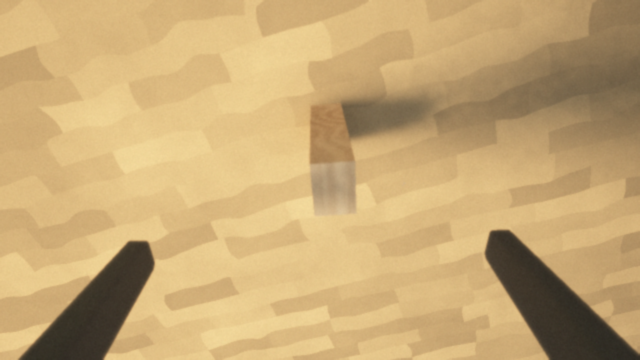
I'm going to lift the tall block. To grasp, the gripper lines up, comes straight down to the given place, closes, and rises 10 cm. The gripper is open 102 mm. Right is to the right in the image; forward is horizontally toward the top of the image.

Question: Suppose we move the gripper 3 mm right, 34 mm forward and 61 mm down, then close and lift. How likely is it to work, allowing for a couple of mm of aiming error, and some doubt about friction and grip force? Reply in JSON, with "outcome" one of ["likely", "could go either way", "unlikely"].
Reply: {"outcome": "unlikely"}
